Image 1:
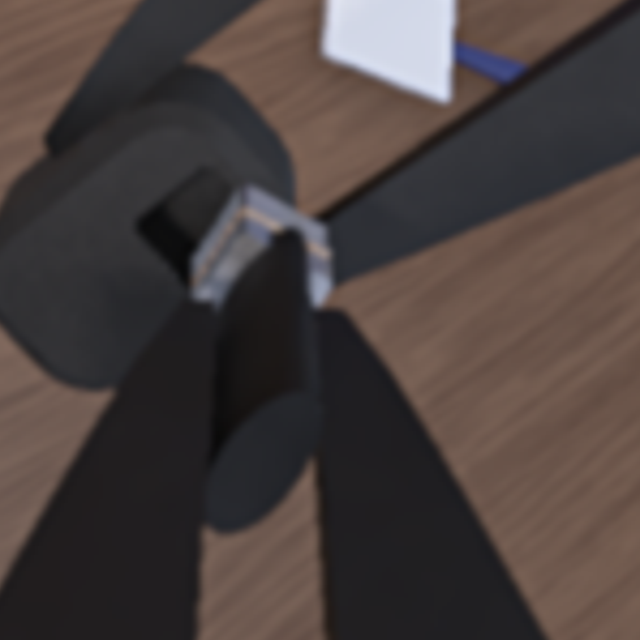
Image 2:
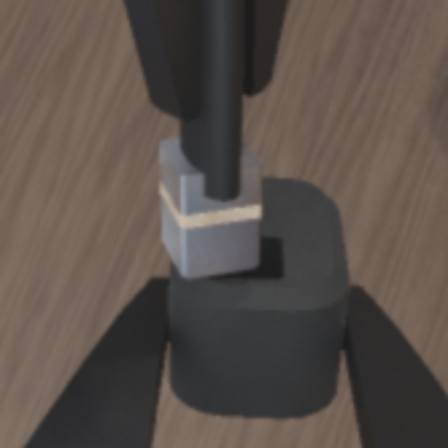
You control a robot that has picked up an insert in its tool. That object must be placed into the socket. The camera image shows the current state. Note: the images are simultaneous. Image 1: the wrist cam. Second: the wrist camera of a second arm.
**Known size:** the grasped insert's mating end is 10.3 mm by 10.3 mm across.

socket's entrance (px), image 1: (202, 232)
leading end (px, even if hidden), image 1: (260, 243)
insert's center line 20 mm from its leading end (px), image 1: (260, 322)
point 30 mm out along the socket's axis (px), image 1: (185, 347)
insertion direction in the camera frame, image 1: [0.07, -0.32, 0.94]
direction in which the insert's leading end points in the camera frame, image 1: [0.05, -0.34, 0.94]
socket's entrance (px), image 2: (241, 255)
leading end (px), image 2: (210, 254)
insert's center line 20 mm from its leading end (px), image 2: (209, 109)
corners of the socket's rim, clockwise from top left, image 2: (202, 232), (281, 236), (283, 279), (198, 275)
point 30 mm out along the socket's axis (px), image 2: (252, 40)
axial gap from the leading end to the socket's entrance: 2.9 mm
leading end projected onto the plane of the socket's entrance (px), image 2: (209, 273)
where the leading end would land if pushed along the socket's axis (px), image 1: (260, 234)

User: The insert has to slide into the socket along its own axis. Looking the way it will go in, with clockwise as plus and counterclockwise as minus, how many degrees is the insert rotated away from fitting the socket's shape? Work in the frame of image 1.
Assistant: -19°

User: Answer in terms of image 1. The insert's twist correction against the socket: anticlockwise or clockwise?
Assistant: The twist correction is clockwise.

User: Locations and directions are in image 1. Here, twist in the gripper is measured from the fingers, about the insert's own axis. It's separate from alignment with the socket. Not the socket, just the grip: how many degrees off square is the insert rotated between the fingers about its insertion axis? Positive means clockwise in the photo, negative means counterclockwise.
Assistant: 27°

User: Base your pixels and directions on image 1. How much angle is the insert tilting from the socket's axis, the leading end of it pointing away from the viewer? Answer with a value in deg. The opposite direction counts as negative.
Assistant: -1

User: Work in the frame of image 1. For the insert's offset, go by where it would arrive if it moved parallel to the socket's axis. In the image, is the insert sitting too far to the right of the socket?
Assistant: Yes
